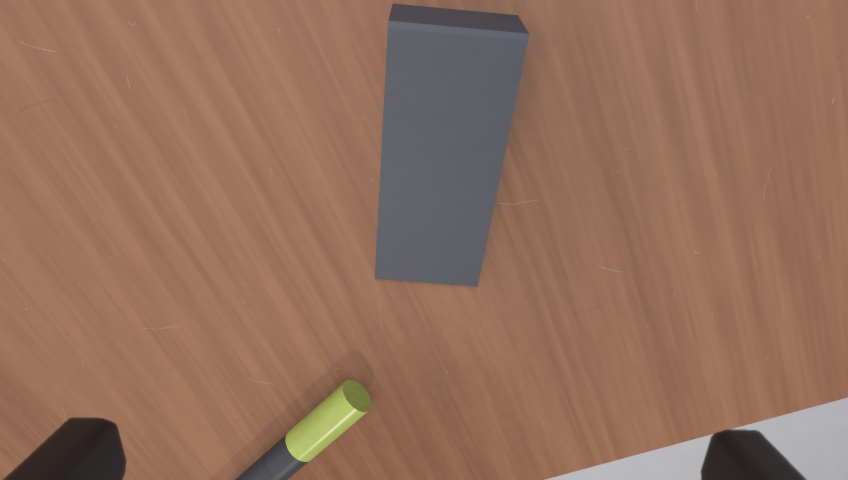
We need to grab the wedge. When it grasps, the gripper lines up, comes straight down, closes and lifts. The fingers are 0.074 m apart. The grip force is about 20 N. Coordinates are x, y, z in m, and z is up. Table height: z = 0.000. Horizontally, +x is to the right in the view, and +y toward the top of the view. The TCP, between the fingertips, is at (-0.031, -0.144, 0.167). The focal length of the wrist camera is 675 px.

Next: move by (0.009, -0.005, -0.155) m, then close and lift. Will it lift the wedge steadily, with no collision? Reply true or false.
true

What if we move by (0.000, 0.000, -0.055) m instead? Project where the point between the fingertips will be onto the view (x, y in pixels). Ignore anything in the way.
(419, 239)

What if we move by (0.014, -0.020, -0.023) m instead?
(498, 430)
